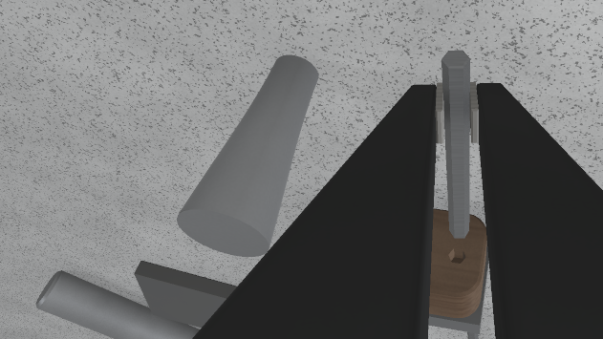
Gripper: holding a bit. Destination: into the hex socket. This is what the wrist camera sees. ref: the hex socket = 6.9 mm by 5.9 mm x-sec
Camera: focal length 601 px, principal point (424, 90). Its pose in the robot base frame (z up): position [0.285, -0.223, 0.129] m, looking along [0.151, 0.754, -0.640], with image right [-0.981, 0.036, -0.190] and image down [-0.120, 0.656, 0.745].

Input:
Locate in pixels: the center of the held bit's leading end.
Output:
(459, 230)
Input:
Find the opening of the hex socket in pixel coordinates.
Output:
(457, 255)
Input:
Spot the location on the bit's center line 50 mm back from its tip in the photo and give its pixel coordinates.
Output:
(457, 139)
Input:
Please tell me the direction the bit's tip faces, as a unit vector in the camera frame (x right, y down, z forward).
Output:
[0.05, 0.66, 0.75]
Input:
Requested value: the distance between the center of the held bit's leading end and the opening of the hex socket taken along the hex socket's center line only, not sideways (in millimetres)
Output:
38.7 mm
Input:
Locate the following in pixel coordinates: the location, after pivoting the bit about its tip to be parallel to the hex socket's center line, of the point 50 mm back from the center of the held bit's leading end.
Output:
(457, 139)
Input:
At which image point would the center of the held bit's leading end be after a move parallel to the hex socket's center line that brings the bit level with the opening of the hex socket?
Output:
(460, 280)
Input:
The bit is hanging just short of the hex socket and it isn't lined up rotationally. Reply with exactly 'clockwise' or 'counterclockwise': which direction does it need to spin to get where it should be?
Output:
clockwise
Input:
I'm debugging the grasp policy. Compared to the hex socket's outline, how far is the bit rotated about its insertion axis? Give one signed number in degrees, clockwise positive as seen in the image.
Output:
-10°
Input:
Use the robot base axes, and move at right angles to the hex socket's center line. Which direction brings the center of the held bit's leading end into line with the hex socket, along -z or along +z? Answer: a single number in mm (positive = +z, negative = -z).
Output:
-9.7
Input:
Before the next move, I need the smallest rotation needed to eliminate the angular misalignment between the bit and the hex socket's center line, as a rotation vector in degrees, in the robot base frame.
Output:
[0, 0, 0]
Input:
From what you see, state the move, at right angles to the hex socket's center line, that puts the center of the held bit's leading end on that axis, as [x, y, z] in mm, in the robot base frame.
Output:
[2.7, 0.0, -9.7]
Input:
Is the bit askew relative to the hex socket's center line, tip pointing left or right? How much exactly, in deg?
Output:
0°
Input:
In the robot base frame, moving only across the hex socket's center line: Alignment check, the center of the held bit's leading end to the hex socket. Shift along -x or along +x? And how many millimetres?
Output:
+x, 2.7 mm
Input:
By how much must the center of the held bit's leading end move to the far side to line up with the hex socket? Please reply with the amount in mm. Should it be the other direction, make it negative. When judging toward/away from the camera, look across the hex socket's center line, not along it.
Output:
10.0
